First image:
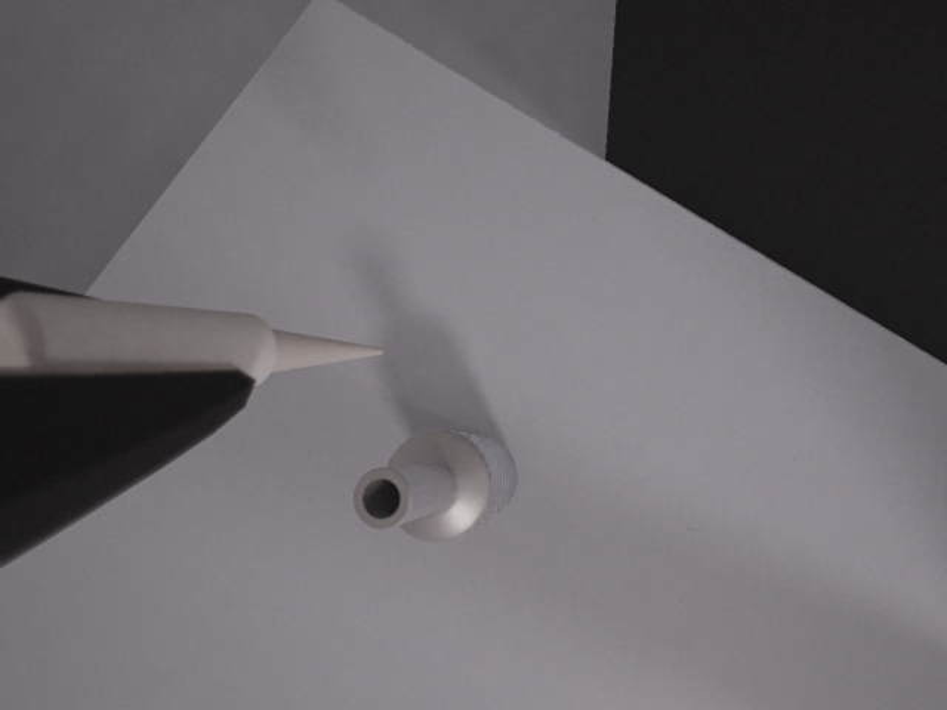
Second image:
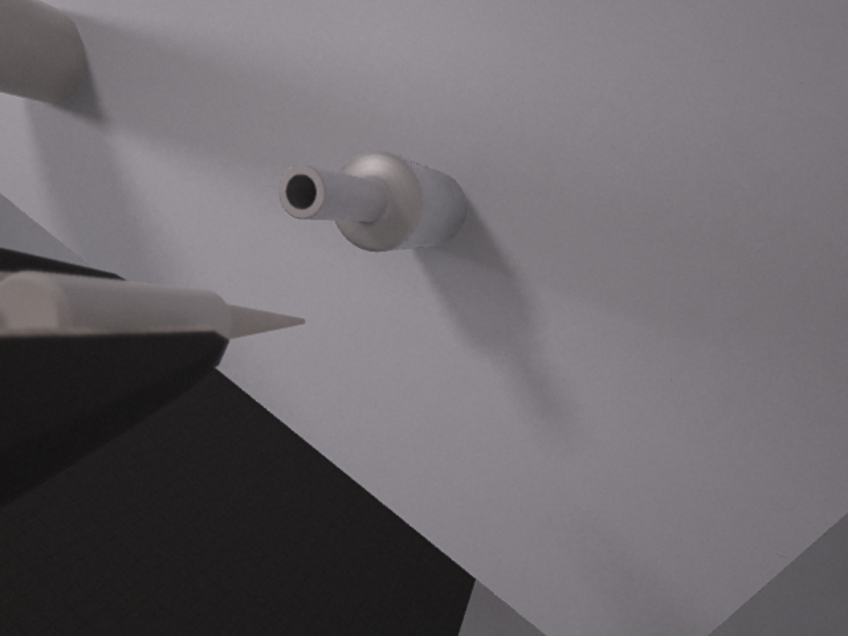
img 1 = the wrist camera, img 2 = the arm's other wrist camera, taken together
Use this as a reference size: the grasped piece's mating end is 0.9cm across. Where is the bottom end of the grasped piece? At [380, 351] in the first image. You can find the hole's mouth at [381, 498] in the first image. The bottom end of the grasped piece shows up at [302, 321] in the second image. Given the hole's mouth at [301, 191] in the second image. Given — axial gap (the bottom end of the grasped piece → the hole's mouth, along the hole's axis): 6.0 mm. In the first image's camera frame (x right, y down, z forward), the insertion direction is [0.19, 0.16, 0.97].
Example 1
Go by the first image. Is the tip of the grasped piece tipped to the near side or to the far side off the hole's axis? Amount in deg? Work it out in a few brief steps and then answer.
Tip at [380, 351]
50 mm back along its center line: [245, 350]
If it were straight, that would be at [281, 302]
The difference has a component of 30.0 px to the far side
At about 5.14 px/mm, that's 30.0 / 5.14 = 5.8 mm
Its tail end leans asin(5.8 / 50) = 7° that way, so its tip points to the near side
So: near side, 7°
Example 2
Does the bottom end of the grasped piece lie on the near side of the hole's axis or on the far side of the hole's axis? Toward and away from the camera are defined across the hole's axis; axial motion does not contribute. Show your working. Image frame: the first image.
The first image: tip at [380, 351], hole at [381, 498]
The second image: tip at [302, 321], hole at [301, 191]
Let g be the gap along the axis, d the offset away from the first image's camera, and s the offset downward in the first image
s ≈ -37.5 mm
In the first image it looks -6.7 mm out along the axis: 0.35 g + 0.88 d + 0.33 s = -6.7
In the second image it looks -3.3 mm out along the axis: 0.51 g - 0.86 d + 0.08 s = -3.3
Solving: g = 6.2 mm, d = 4.0 mm
So: far side
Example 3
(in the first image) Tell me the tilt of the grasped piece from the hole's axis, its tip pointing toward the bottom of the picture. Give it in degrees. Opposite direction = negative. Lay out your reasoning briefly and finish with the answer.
Tip at [380, 351]
50 mm back along its center line: [245, 350]
If it were straight, that would be at [281, 302]
The difference has a component of 50.1 px toward the bottom of the picture
At about 5.65 px/mm, that's 50.1 / 5.65 = 8.9 mm
Its tail end leans asin(8.9 / 50) = 10° that way, so its tip points toward the top of the picture
So: -10
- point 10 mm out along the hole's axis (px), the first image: [367, 502]
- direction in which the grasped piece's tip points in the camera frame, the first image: [0.32, 0.00, 0.95]
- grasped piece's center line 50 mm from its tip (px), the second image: [201, 321]
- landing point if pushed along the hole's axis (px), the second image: [312, 318]
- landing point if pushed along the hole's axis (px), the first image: [387, 354]
